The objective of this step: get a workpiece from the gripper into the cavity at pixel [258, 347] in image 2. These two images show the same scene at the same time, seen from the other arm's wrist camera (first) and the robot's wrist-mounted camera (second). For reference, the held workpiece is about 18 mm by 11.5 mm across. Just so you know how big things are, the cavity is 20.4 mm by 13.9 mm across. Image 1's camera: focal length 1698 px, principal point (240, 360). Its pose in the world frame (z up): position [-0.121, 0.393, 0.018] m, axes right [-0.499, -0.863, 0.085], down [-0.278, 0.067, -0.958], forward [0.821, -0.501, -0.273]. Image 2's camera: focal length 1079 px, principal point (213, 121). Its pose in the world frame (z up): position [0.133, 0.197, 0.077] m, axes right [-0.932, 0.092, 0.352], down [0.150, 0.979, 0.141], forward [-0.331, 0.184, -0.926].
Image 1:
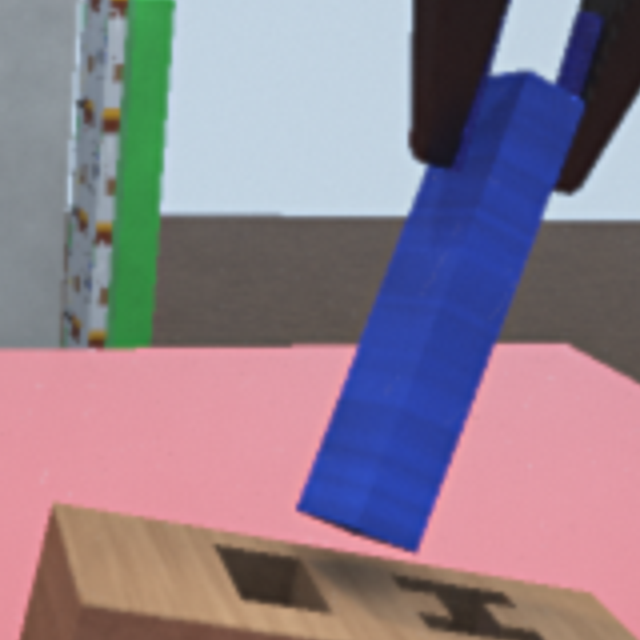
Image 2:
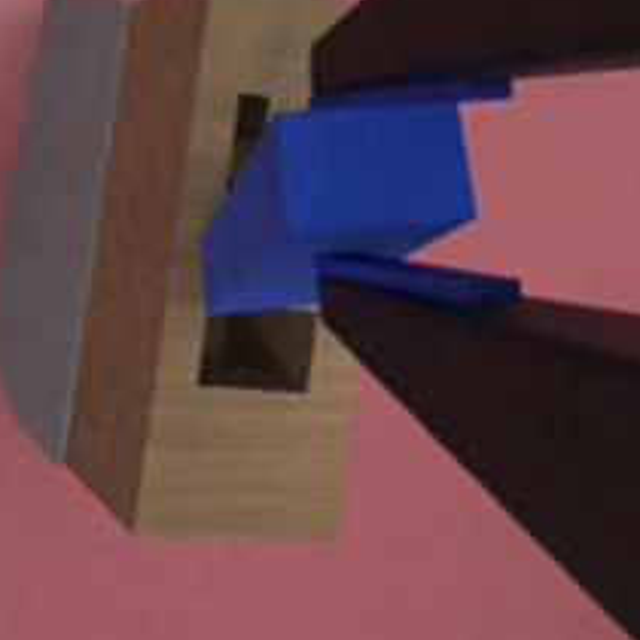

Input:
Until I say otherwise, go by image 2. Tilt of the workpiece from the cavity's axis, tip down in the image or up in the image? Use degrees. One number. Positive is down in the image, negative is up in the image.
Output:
+8
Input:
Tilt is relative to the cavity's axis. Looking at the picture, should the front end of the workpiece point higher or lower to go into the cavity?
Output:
higher
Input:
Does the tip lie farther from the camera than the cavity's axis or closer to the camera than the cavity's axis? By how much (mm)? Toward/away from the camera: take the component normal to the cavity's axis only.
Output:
Closer, 7.6 mm
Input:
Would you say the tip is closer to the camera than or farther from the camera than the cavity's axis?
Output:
Closer
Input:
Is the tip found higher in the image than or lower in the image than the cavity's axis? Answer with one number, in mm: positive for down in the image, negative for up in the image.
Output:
-11.3
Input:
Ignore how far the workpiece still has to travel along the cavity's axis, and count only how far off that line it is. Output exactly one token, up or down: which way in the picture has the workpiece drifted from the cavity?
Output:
up
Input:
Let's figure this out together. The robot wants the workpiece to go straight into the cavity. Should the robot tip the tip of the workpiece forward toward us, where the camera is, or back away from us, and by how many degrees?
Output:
Forward toward us, 19 degrees.
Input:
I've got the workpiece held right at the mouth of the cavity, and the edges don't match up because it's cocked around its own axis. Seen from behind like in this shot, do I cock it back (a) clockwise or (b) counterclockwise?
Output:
a
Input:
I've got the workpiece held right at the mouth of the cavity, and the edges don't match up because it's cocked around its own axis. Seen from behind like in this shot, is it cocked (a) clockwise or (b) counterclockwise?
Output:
b
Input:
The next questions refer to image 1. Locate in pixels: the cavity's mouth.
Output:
(271, 578)
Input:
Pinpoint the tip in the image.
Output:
(354, 532)
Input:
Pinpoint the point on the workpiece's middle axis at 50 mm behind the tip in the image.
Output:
(469, 227)
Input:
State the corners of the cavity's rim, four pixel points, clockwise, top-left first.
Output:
(213, 544), (299, 558), (334, 615), (241, 600)
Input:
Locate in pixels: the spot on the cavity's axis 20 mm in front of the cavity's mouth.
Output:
(307, 451)
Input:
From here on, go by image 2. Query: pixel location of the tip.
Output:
(258, 273)
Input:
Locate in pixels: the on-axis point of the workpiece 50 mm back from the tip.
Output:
(324, 212)
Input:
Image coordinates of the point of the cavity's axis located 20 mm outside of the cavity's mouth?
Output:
(315, 369)
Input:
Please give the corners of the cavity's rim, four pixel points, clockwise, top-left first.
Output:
(208, 299), (318, 311), (307, 394), (196, 385)
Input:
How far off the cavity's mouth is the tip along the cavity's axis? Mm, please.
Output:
7.3 mm
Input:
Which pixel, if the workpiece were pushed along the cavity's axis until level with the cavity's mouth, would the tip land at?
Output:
(239, 268)
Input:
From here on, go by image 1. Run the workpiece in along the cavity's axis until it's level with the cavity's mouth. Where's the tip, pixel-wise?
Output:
(341, 576)
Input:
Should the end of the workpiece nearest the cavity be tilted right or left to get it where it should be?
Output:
right
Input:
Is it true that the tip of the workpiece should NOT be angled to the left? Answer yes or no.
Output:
yes
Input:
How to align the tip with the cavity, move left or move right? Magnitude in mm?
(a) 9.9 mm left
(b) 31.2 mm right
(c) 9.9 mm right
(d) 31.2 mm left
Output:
a
